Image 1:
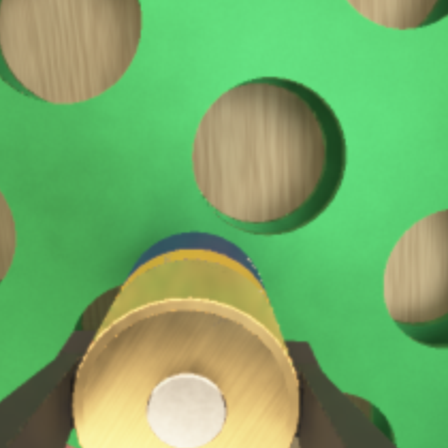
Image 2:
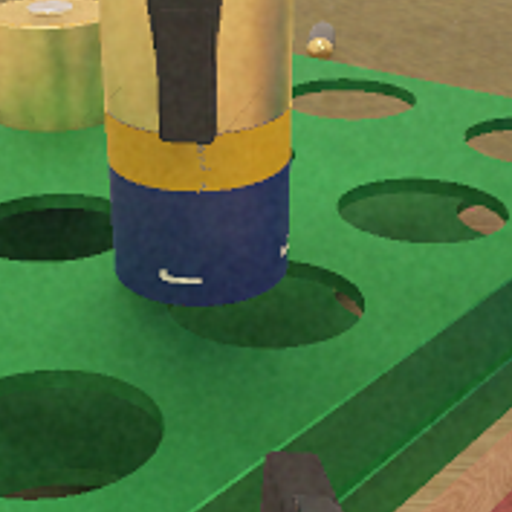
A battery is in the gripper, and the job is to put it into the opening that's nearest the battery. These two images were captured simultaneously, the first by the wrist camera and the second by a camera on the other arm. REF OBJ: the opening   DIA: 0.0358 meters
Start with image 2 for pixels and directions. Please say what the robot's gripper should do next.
Swing the battery's tail end 3 degrees away from the viewer, pivoting on its tip. Move the battery 11.9 mm to the right and 13.2 mm toward the viewer. Then slide it straight in.
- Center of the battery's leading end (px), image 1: (194, 300)
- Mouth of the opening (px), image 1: (145, 353)
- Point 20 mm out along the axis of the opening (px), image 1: (142, 385)
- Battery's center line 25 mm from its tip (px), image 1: (192, 332)
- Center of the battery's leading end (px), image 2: (201, 264)
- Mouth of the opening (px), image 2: (265, 300)
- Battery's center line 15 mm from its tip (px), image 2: (199, 192)
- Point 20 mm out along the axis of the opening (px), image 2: (267, 197)
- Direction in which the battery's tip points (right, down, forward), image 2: [0.02, 0.85, 0.52]
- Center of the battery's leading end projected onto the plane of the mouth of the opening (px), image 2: (201, 269)
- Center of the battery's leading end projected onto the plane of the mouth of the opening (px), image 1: (194, 299)
